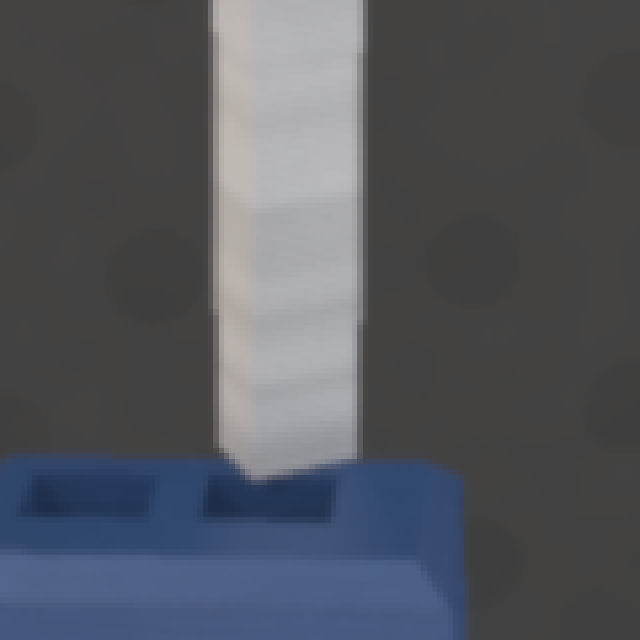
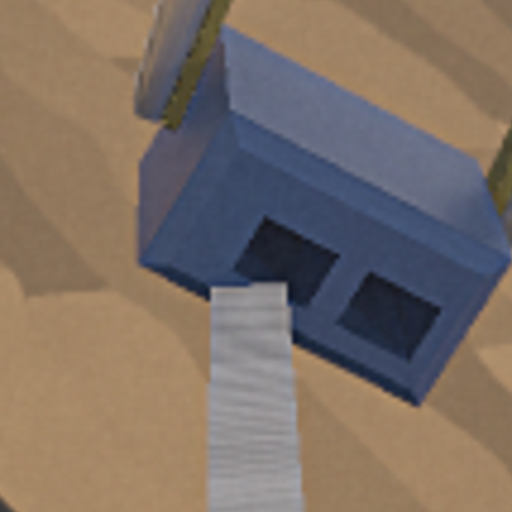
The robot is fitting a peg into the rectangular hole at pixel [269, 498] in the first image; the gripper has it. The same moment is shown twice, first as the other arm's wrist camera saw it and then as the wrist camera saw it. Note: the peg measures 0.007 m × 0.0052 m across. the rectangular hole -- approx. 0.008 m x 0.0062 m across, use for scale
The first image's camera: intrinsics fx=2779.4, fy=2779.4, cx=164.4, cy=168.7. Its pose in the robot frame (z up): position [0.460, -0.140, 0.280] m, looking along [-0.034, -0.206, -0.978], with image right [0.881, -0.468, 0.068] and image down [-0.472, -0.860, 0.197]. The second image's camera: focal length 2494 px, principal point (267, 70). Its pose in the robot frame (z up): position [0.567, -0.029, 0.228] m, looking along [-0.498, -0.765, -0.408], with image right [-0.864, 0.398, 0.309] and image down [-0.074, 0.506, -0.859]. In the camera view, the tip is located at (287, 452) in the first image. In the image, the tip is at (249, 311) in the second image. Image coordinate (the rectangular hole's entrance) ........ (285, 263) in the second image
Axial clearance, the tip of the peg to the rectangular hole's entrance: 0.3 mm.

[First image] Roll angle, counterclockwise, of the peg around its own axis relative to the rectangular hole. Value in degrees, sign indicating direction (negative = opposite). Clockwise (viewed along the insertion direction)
+32
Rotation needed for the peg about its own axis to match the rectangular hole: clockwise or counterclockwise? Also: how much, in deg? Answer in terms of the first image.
32° clockwise
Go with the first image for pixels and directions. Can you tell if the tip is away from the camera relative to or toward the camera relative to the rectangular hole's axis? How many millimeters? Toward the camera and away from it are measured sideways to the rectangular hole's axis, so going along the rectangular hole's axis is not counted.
5.6 mm away
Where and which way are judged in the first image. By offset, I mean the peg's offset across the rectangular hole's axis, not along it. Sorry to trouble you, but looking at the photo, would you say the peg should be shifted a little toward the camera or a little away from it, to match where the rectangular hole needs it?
toward
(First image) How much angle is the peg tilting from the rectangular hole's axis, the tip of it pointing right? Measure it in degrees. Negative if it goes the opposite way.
-2
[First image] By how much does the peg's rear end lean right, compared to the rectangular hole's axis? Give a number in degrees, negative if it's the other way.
+2
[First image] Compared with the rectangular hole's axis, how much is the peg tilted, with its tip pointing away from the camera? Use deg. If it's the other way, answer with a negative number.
+1
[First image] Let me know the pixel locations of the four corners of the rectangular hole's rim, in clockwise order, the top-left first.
(210, 474), (339, 476), (331, 522), (197, 520)
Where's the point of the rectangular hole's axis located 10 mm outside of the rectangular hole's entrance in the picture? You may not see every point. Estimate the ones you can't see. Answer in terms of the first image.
(263, 345)
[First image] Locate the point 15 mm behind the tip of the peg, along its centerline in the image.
(287, 228)
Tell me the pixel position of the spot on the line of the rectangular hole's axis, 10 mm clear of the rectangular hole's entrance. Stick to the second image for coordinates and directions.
(291, 306)
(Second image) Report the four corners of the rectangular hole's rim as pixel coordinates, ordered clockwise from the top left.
(264, 215), (339, 255), (306, 309), (231, 271)
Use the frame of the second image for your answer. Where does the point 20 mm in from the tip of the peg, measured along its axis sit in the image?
(252, 400)
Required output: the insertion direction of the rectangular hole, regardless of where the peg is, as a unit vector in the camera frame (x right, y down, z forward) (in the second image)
[-0.04, -0.31, 0.95]
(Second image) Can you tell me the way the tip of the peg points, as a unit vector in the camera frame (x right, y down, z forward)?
[-0.02, -0.28, 0.96]
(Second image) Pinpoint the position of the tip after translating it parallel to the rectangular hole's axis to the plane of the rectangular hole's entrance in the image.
(249, 310)
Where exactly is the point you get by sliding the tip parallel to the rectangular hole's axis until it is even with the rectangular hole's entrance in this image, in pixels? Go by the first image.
(287, 457)
